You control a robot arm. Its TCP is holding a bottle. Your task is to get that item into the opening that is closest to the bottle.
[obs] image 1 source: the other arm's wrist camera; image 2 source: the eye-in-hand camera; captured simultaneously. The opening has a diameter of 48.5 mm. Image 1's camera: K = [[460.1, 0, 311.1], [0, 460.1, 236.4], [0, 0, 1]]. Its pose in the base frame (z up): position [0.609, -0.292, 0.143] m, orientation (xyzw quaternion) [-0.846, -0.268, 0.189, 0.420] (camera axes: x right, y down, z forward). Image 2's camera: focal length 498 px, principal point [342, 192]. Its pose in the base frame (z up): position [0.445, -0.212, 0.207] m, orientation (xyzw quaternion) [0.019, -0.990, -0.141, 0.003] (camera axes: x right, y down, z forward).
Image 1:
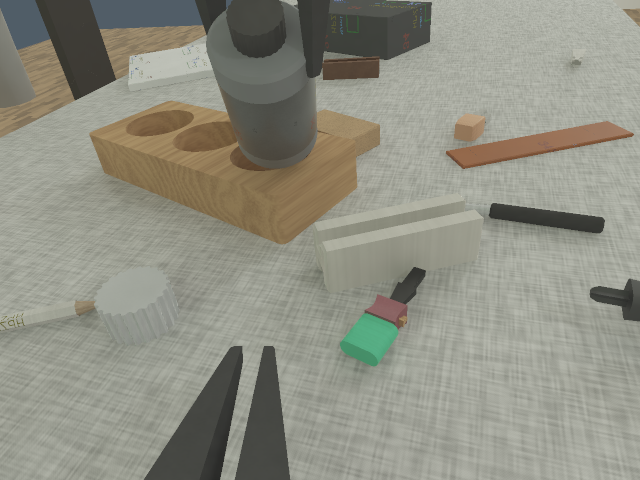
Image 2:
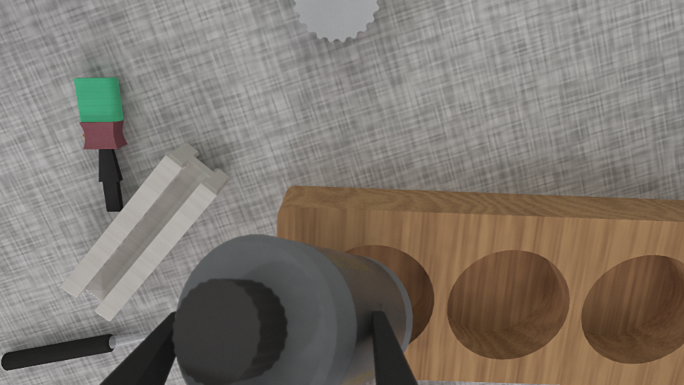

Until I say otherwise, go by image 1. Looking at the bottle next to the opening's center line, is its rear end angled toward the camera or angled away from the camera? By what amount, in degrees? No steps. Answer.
34.9° toward
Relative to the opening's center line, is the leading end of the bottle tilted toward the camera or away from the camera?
away
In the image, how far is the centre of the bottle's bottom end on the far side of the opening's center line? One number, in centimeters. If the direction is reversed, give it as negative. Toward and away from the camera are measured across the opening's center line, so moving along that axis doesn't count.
-0.5
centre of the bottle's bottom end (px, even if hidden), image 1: [277, 134]
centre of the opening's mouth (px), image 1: [270, 151]
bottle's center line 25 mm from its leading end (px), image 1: [272, 108]
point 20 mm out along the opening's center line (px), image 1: [265, 118]
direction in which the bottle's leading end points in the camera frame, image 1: [0.03, 0.34, 0.94]
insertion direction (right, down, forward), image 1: [0.09, 0.81, 0.58]
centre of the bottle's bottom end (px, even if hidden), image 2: [354, 316]
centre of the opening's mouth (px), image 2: [373, 301]
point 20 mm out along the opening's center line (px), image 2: [376, 329]
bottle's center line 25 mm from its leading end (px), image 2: [328, 319]
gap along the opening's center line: 1.2 cm
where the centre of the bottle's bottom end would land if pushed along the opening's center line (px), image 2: [353, 301]
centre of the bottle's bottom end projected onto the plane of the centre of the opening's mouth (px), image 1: [280, 154]
